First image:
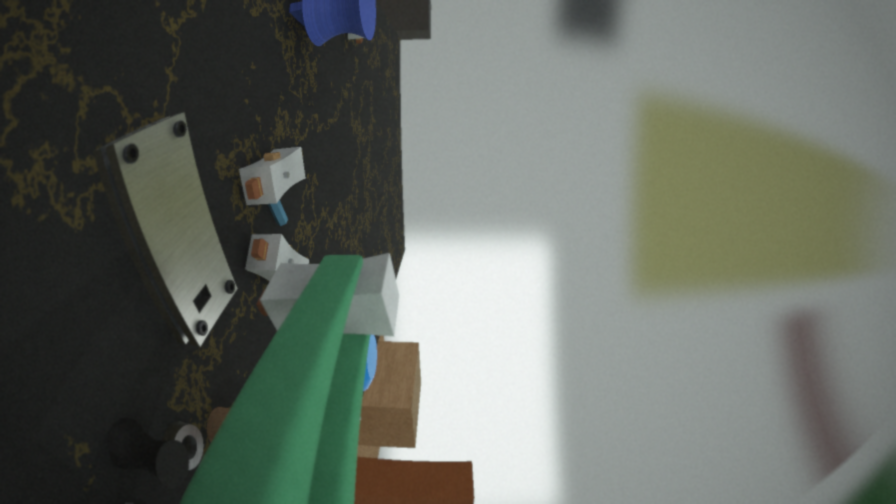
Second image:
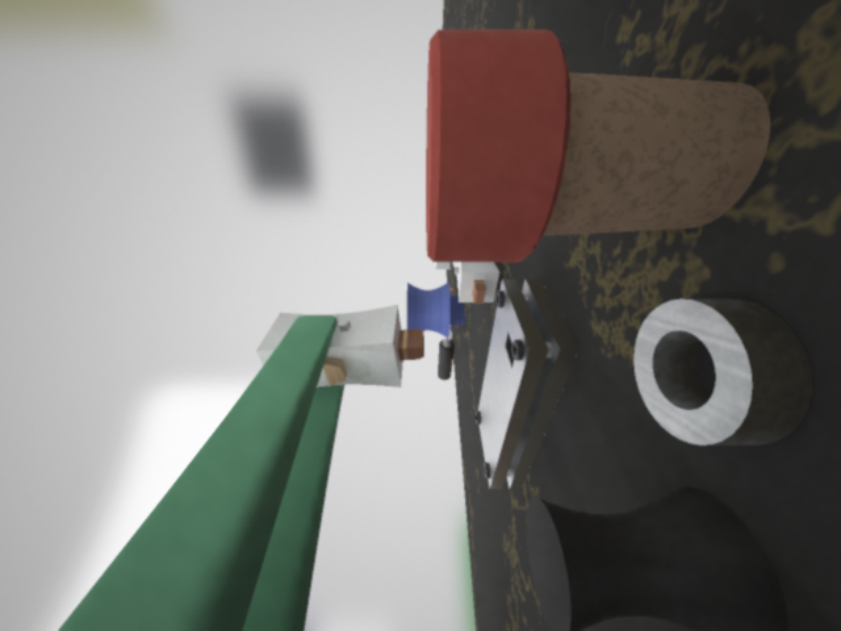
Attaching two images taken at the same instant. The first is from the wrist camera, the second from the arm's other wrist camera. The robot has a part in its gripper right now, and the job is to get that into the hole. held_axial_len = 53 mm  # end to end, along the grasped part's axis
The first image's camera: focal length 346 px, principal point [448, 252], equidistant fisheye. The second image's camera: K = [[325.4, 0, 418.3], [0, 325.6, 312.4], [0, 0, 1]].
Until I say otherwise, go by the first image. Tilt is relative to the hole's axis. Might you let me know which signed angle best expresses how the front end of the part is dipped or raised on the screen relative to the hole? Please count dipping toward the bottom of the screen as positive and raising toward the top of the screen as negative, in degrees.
+4.5°
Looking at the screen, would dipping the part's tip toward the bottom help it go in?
No
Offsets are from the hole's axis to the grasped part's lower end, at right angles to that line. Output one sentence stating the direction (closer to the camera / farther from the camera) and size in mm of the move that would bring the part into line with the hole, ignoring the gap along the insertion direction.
Move it 2.2 mm closer to the camera.
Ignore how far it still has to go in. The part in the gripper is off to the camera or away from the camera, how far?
Away from the camera, 2.2 mm.
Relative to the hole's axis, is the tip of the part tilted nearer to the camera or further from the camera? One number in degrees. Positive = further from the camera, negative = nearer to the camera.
3.0
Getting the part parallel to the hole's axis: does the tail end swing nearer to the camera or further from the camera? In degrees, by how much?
3.0° further
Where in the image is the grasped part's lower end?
[262, 301]
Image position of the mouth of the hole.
[202, 298]
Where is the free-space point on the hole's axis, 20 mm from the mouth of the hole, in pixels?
[239, 301]
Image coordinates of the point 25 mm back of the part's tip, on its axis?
[318, 298]
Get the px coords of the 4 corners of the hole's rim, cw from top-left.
[205, 284], [211, 296], [199, 312], [193, 301]
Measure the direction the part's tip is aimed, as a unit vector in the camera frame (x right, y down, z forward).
[-1.00, 0.09, 0.04]
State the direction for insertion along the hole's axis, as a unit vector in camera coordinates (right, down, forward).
[-1.00, 0.00, 0.00]
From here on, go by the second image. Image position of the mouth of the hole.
[510, 349]
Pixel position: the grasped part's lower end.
[424, 343]
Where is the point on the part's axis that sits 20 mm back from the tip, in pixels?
[368, 346]
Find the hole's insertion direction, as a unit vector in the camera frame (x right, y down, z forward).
[1.00, 0.00, 0.00]
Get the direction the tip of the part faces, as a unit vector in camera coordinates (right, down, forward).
[1.00, -0.07, -0.07]
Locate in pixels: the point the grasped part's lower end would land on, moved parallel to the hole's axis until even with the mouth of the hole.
[509, 343]
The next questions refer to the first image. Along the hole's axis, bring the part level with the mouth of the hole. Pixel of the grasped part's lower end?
[205, 297]
